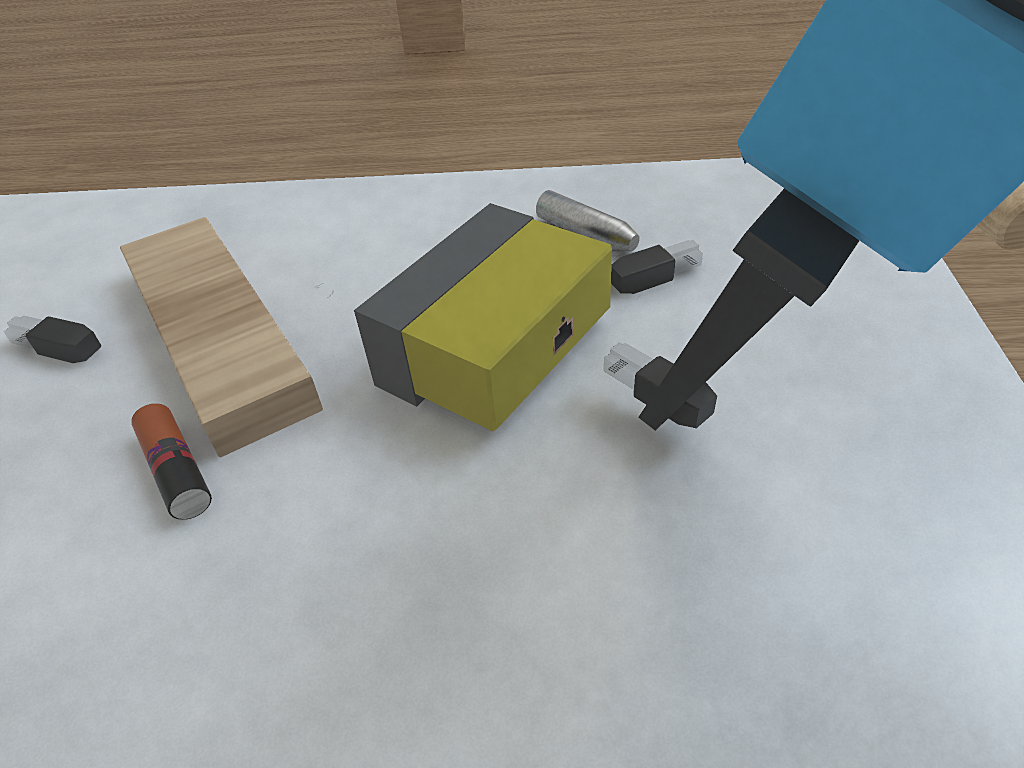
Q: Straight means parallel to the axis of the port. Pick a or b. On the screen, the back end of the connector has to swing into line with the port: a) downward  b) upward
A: b

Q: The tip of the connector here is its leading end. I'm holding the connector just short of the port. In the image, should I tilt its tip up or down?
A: Down

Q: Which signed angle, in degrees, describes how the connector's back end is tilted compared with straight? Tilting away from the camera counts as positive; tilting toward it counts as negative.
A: -7°

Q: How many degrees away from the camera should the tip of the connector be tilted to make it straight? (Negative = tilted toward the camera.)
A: -7°

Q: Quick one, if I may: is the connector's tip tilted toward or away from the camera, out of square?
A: Away
